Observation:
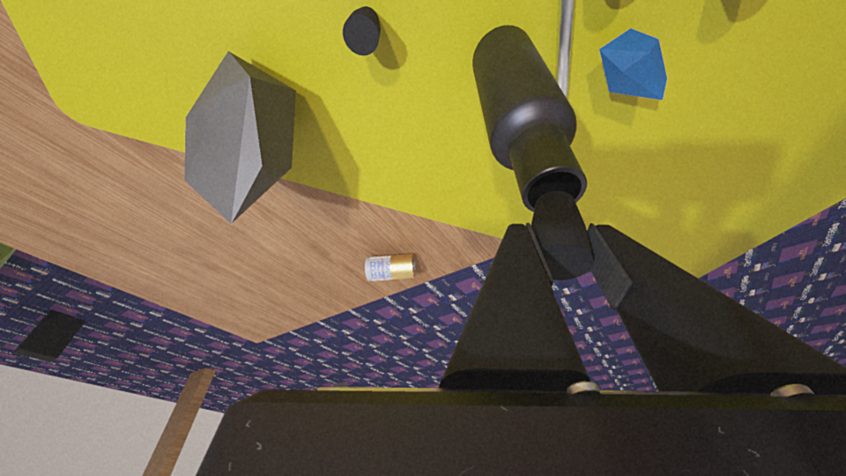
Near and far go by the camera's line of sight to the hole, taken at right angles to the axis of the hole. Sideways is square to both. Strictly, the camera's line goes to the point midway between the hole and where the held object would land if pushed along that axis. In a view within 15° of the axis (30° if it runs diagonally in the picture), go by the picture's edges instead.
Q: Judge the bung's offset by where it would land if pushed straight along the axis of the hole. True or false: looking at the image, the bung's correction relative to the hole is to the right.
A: True
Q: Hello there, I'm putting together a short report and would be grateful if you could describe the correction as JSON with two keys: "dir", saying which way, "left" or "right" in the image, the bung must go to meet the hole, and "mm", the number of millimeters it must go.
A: {"dir": "right", "mm": 1.3}
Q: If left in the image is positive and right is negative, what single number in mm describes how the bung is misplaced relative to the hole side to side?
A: +1.3 mm
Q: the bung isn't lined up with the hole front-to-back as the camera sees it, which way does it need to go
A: forward, toward the camera
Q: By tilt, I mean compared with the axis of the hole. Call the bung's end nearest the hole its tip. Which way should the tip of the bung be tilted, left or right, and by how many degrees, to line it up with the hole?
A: Left, 10 degrees
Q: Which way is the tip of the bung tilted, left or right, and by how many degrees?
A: Right, 10 degrees
